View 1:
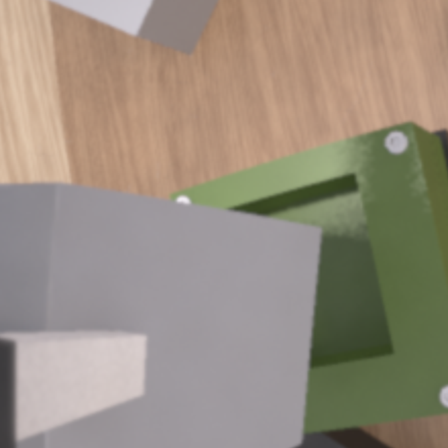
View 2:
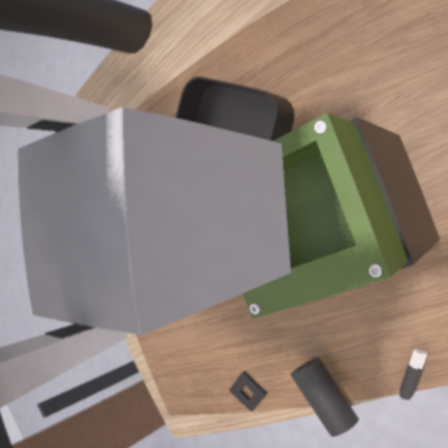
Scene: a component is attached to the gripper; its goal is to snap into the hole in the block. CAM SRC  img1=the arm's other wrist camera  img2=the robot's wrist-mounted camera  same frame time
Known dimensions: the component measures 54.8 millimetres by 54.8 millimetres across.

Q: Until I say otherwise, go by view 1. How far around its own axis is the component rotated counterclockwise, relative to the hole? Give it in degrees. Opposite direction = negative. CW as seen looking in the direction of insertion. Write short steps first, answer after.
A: Across its tip, its midline runs from [212, 423] to [228, 221]
Matched to the hole, that would run from [238, 424] to [202, 224]
So it's rolled about 17° clockwise
Answer: -17
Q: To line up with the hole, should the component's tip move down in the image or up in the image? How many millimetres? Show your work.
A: Tip at [219, 324], hole at [291, 281]
Gap along the axis ≈ 38.2 mm
Pushed straight in, it lands at [280, 307]
Its miss has a component of 22.4 px down in the image
Scale that way ≈ 3.17 px/mm
Offset = 22.4 / 3.17 = 7.1 mm
Answer: 7.1 mm up
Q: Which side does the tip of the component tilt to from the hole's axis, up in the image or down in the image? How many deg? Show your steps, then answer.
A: Tip at [219, 324]
30 mm back along its center line: [150, 331]
If it were straight, that would be at [153, 342]
The difference has a component of 11.8 px up in the image
At about 4.36 px/mm, that's 11.8 / 4.36 = 2.7 mm
Its tail end leans asin(2.7 / 30) = 5° that way, so its tip points down in the image
Answer: 5° down
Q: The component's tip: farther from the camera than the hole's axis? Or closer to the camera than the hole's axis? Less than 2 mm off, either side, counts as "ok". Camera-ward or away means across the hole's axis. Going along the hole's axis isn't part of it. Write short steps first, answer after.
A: View 1: tip at [219, 324], hole at [291, 281]
View 2: tip at [231, 212], hole at [289, 211]
Let g be the gap along the axis, d the offset away from view 1's camera, and s the offset downward in view 1
s ≈ 7.1 mm
In view 1 it looks 21.2 mm out along the axis: 0.42 g + 0.9 d - 0.04 s = 21.2
In view 2 it looks -4.0 mm across the axis (down is positive): -0.97 d + 0.23 s = -4.0
Solving: g = 38.7 mm, d = 5.8 mm
Answer: farther
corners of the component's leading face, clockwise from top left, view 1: [147, 216], [322, 227], [302, 443], [135, 405]
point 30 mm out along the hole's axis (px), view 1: [246, 290]
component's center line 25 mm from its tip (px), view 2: [197, 215]
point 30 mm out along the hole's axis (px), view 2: [257, 217]
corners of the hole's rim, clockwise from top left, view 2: [232, 183], [316, 140], [356, 245], [266, 277]
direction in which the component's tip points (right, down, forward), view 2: [0.34, -0.09, 0.94]
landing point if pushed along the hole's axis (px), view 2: [275, 206]
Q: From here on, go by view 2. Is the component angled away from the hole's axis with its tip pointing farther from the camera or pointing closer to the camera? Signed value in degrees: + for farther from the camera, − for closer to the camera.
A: 5
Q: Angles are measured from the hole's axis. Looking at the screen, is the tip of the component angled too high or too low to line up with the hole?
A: Too low
